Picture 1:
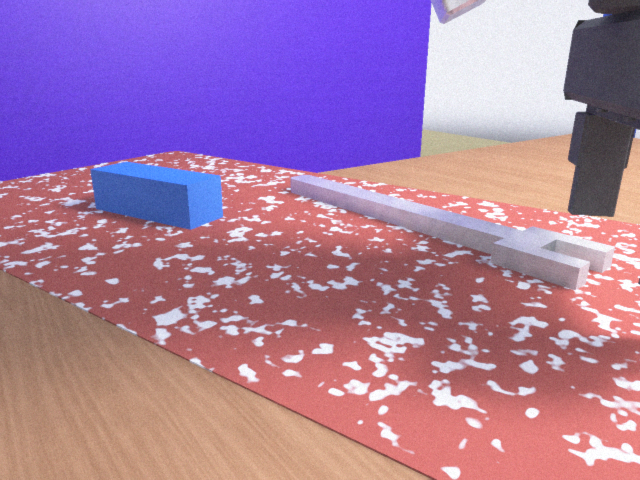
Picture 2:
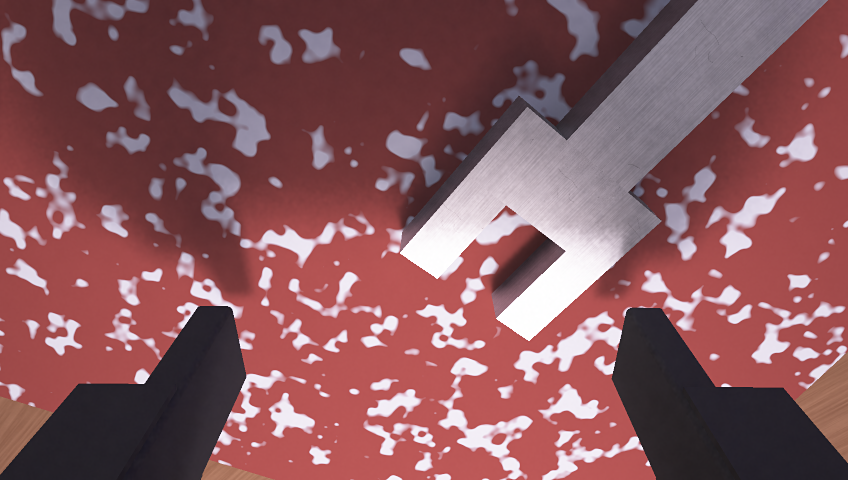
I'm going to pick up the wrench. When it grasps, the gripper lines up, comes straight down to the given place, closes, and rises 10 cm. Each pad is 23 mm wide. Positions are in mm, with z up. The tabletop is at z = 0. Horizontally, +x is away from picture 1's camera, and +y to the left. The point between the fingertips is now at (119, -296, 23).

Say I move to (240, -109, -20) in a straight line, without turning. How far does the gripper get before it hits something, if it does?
About 64 mm
